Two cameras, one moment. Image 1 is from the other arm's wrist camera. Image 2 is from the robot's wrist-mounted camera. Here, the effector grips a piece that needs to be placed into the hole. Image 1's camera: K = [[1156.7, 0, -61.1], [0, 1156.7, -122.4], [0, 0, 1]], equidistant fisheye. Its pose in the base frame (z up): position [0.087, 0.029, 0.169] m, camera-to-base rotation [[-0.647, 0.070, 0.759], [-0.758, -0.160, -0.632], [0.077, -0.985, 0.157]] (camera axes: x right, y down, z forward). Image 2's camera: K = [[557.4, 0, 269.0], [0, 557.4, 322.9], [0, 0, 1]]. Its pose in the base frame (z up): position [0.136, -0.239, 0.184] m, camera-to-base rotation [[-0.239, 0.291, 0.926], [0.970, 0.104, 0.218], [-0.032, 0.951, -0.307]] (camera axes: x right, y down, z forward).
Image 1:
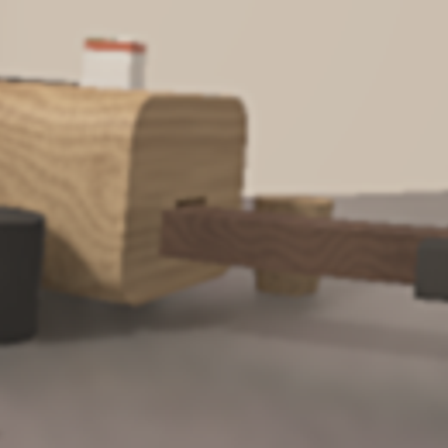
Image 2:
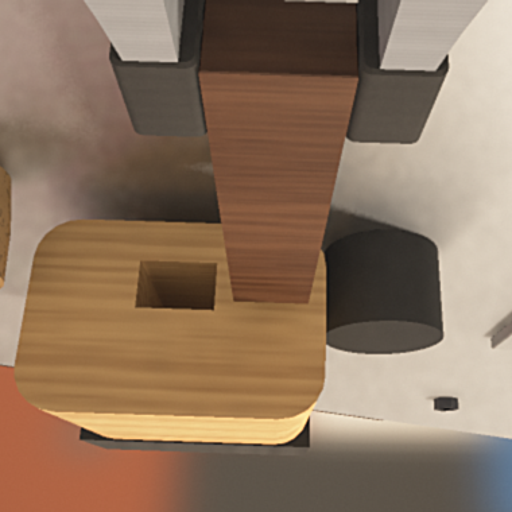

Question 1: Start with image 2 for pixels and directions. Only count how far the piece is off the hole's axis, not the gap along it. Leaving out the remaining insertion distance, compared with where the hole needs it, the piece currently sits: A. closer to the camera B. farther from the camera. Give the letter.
A
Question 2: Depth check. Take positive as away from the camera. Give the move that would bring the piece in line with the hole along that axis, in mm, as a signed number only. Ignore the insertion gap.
+7
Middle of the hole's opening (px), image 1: (189, 222)
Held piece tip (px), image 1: (176, 230)
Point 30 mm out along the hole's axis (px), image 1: (291, 233)
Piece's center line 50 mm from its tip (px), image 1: (365, 250)
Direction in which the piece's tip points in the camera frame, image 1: [-0.80, 0.03, 0.59]
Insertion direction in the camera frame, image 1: [-0.80, 0.03, 0.59]
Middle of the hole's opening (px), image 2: (176, 285)
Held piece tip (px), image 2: (271, 281)
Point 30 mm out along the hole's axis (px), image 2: (156, 234)
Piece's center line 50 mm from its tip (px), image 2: (275, 173)
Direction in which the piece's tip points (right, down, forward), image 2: [-0.01, 0.31, 0.95]
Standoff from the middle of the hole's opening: 8 mm
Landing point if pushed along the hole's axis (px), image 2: (271, 292)
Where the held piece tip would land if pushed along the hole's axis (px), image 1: (149, 226)
